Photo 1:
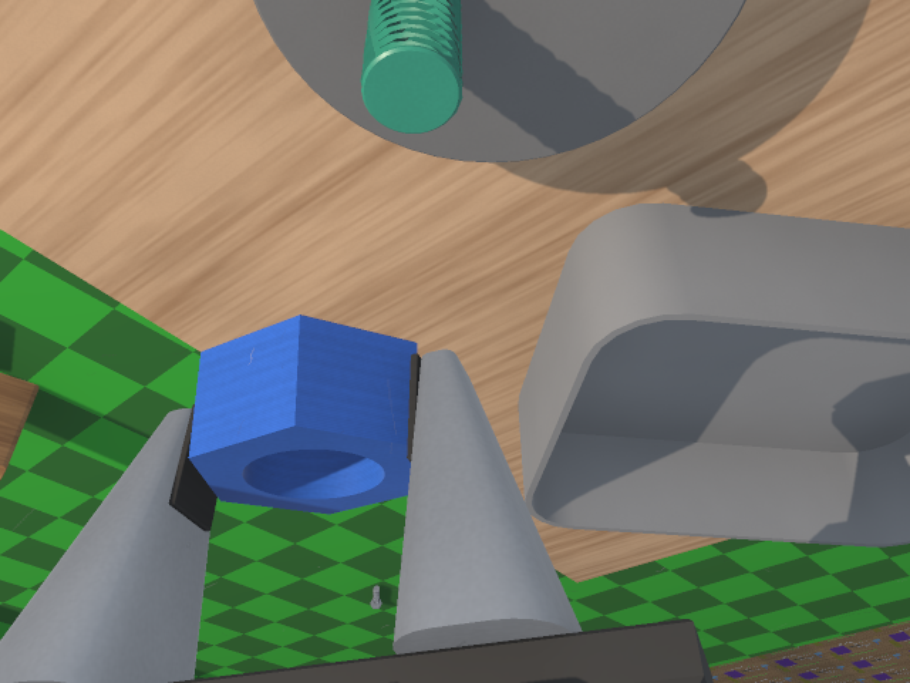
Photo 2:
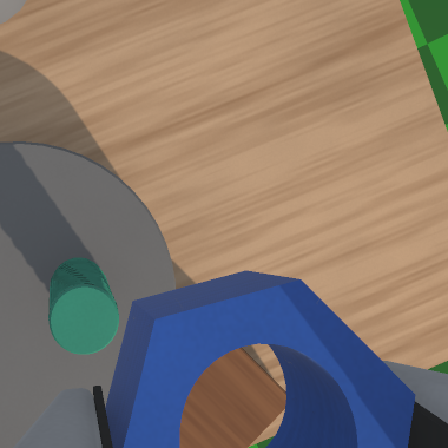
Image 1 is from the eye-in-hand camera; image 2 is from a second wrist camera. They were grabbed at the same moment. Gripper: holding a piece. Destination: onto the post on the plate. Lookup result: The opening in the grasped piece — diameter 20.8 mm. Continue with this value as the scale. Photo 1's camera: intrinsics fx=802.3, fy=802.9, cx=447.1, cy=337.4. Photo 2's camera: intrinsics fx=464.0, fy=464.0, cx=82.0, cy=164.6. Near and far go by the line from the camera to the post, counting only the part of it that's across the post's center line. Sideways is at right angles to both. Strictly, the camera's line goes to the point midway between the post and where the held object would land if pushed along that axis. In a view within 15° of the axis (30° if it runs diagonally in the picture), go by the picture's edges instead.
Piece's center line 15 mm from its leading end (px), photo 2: (261, 431)
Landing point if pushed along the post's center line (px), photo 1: (346, 151)
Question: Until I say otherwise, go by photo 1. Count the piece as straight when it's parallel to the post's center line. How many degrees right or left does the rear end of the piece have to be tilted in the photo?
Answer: 4° left.
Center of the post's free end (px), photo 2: (84, 320)
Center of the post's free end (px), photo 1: (411, 93)
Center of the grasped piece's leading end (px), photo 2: (218, 391)
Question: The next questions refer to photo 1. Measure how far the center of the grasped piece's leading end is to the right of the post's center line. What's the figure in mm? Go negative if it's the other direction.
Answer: -11.7
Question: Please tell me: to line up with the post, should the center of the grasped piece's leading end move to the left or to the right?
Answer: Right
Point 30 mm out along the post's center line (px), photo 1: (406, 197)
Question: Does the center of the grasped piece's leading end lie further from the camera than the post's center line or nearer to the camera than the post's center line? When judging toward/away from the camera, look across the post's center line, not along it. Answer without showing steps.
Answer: Further
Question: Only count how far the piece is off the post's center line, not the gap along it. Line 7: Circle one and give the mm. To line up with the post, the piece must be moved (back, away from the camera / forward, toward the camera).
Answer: Forward, toward the camera, 15.3 mm
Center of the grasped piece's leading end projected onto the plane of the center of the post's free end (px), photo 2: (146, 286)
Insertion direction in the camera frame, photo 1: [0.00, -0.77, 0.64]
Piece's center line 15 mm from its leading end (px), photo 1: (314, 463)
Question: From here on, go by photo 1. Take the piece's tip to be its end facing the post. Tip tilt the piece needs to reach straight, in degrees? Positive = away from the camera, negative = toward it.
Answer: +9°
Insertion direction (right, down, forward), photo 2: [-0.05, -0.02, 1.00]
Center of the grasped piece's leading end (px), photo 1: (317, 374)
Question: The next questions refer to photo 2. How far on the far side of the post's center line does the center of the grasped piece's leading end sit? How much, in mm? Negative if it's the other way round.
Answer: -2.2
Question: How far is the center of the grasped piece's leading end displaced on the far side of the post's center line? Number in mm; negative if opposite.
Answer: -2.2
